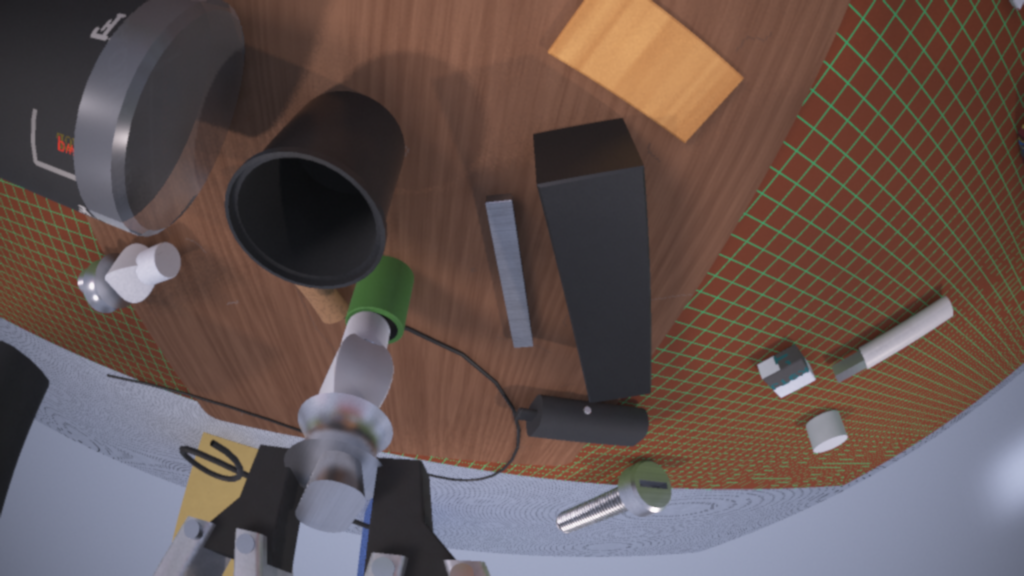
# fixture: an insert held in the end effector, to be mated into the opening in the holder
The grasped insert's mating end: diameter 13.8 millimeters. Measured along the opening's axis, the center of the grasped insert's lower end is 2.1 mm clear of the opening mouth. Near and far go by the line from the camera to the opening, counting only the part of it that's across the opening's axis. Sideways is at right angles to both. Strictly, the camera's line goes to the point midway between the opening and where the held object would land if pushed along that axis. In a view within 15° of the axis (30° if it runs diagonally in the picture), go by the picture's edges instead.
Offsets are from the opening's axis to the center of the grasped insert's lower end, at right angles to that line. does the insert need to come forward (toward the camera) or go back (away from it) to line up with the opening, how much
back, 1.6 mm

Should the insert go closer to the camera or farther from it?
Farther

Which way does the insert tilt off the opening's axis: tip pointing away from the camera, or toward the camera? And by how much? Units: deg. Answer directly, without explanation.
Away, 17°

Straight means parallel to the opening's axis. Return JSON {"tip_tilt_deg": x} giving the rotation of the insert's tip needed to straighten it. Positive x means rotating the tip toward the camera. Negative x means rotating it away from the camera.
{"tip_tilt_deg": 17}

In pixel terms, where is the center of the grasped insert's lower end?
(368, 328)

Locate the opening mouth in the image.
(374, 327)

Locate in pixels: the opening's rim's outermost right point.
(397, 333)

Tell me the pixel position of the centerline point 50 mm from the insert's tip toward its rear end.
(339, 454)

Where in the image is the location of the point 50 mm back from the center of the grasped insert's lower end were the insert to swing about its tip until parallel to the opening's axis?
(335, 480)
